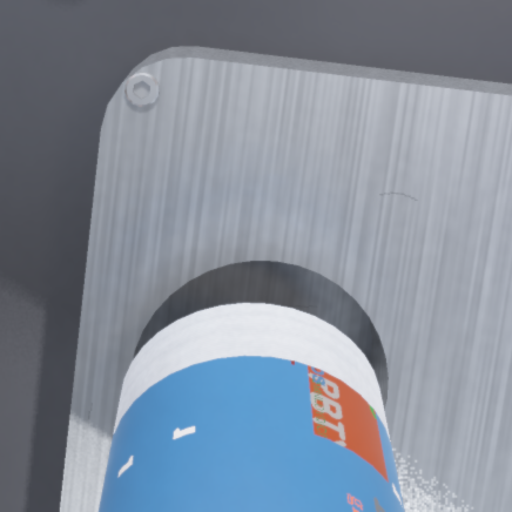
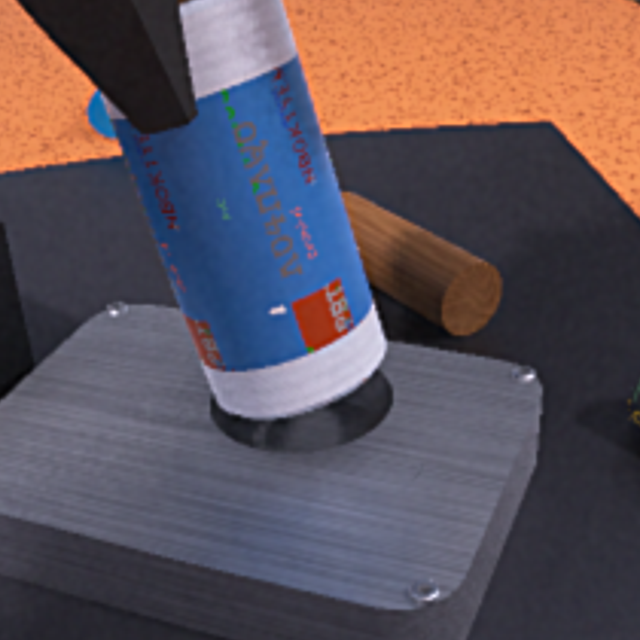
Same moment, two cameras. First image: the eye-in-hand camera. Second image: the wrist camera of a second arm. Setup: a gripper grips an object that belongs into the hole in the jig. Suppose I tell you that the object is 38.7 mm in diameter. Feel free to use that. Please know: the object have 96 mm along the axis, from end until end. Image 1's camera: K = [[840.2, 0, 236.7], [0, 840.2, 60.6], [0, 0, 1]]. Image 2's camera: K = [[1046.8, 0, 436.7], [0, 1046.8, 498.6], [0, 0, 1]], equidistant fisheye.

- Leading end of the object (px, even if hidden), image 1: [250, 400]
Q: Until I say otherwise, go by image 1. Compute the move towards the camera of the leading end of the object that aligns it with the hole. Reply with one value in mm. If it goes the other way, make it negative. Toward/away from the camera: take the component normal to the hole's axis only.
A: -0.3
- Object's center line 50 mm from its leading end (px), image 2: [229, 162]
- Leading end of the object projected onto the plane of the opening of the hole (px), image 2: [304, 394]
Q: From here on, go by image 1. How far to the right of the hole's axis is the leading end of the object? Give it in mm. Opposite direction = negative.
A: -1.6
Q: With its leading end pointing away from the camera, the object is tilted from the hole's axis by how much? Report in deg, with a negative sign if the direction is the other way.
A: -15
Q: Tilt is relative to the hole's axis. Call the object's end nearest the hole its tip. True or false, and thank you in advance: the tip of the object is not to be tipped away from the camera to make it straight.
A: False
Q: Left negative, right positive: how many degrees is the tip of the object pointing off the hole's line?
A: 4°
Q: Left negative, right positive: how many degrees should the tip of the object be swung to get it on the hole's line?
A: -4°
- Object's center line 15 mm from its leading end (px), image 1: [250, 483]
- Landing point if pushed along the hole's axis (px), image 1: [249, 385]
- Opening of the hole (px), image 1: [259, 385]
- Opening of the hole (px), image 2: [301, 398]
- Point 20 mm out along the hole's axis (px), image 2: [295, 318]
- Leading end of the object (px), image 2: [302, 376]
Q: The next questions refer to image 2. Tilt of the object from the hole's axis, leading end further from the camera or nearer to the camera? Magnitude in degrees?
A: Nearer, 7°
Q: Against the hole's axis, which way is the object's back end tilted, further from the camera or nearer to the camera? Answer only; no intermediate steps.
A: Further
